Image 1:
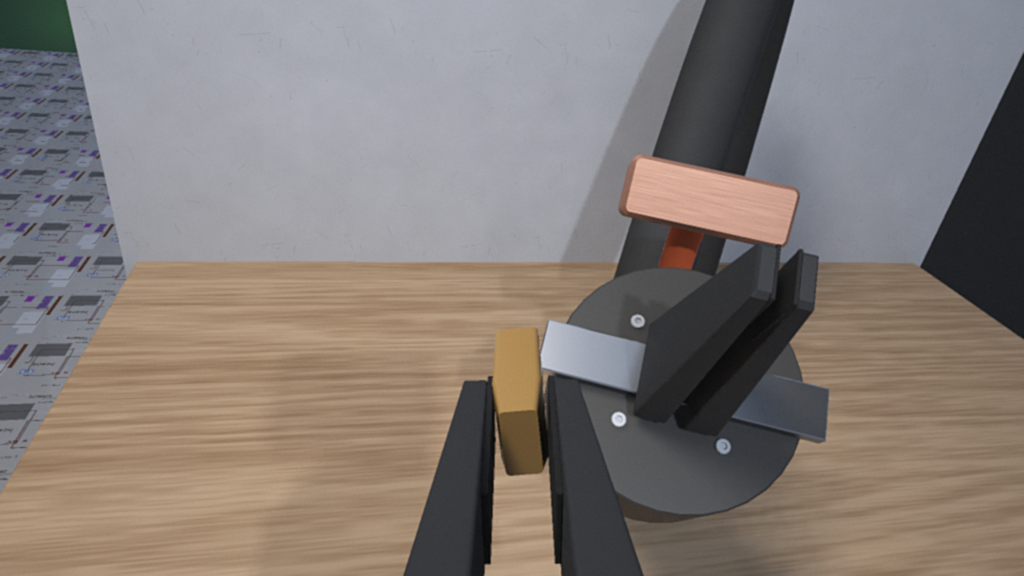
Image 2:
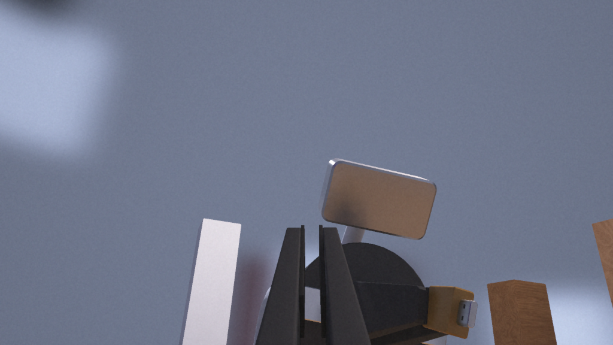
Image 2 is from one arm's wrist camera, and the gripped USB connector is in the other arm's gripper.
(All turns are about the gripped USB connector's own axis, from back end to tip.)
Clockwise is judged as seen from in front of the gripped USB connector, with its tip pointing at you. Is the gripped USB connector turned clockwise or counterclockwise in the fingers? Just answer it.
Clockwise

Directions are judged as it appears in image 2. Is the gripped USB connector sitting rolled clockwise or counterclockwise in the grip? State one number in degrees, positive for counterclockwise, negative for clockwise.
-5.1

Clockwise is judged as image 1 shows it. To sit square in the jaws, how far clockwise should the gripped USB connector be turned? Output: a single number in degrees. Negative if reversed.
5.1
